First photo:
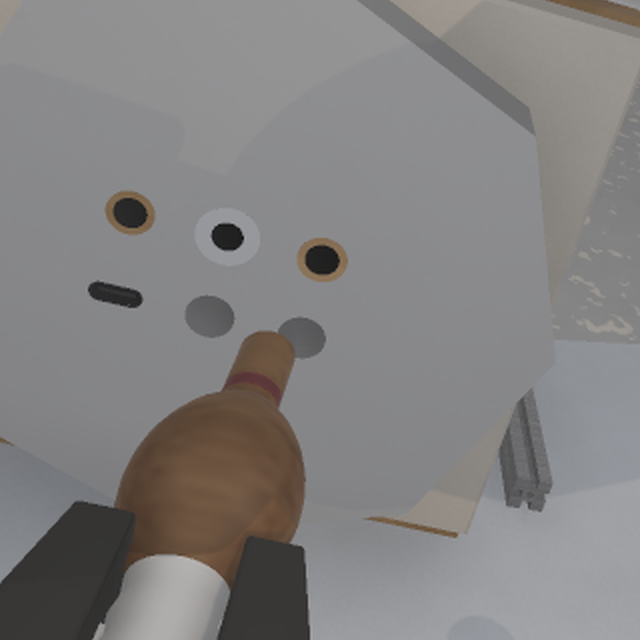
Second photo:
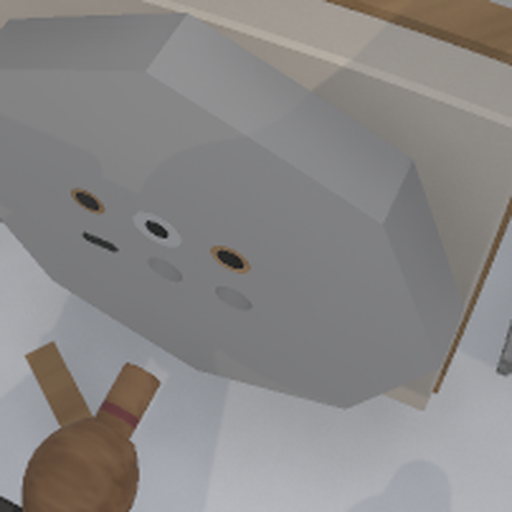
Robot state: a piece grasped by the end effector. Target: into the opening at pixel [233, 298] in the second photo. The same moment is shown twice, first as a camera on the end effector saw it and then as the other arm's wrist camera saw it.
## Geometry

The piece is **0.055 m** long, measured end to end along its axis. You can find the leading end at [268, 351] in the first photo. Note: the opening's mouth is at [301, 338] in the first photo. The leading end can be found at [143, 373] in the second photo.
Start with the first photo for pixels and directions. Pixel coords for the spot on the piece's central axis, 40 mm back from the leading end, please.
[162, 630]
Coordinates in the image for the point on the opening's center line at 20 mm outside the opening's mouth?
[279, 411]
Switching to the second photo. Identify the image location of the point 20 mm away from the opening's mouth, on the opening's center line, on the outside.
[191, 374]
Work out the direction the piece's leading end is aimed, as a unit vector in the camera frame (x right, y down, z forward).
[0.46, -0.83, 0.31]
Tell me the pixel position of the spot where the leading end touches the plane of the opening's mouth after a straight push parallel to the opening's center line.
[215, 248]
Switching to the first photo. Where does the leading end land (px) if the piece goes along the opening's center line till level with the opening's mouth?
[305, 246]
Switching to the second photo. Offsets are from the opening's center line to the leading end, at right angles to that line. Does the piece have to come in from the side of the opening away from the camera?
No
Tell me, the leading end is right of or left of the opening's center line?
left
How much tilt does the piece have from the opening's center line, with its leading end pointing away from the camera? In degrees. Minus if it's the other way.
-7
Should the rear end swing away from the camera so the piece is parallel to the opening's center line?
no
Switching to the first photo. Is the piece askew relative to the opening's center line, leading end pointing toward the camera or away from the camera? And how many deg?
toward, 7°
